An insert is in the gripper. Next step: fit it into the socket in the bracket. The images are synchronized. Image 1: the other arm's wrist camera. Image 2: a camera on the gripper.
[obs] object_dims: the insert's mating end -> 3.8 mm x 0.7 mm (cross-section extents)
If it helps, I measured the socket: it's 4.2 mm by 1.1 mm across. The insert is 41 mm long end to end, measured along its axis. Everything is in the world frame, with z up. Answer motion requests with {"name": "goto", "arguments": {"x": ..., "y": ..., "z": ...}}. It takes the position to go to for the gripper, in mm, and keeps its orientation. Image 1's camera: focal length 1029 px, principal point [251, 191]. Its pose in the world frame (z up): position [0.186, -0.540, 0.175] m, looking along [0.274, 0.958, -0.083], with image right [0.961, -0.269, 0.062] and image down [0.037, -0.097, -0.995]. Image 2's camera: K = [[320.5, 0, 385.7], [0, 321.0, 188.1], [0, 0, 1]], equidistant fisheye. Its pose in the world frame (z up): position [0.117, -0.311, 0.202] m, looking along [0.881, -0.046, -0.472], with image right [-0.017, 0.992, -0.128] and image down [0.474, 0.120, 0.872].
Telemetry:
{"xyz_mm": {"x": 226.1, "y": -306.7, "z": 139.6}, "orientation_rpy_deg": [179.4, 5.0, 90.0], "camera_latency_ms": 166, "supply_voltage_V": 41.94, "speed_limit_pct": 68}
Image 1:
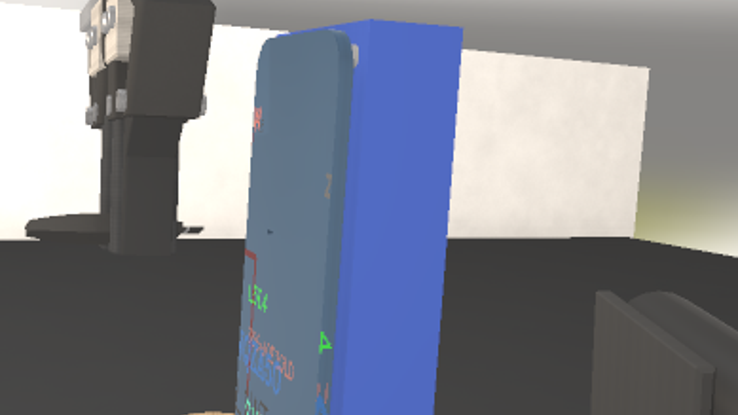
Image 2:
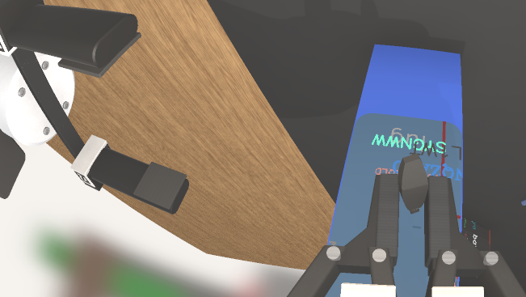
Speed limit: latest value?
68%
